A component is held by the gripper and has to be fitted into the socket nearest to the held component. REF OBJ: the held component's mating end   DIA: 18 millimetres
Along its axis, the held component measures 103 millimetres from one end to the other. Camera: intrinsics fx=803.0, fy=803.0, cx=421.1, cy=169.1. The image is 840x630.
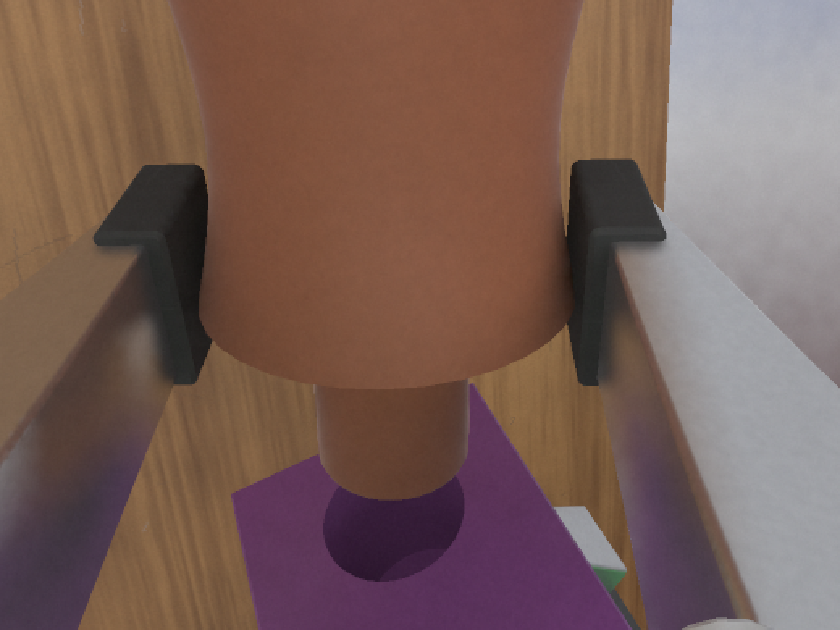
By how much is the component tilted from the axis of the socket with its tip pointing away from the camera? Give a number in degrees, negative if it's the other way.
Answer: -8

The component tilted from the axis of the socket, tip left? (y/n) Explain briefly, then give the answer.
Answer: Tip at (394, 449)
50 mm back along its center line: (380, 34)
If it were straight, that would be at (264, 77)
The difference has a component of 130.5 px right
At about 10.51 px/mm, that's 130.5 / 10.51 = 12.4 mm
Its rear end leans asin(12.4 / 50) = 14° that way, so its tip points left
Answer: Yes

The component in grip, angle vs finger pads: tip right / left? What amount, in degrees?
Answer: Left, 1°

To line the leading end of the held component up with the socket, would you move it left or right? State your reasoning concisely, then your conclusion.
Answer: Tip at (394, 449), socket at (393, 512)
Gap along the axis ≈ 13.0 mm
Pushed straight in, it lands at (417, 517)
Its miss has a component of 21.0 px right
Scale that way ≈ 7.84 px/mm
Offset = 21.0 / 7.84 = 2.7 mm
Answer: Left

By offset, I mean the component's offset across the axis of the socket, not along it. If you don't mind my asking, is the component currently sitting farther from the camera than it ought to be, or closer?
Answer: closer

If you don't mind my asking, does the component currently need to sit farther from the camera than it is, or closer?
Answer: farther

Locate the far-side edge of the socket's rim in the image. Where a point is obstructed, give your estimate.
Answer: (375, 458)

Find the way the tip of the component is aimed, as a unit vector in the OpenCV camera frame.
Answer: [0.02, 0.95, 0.32]
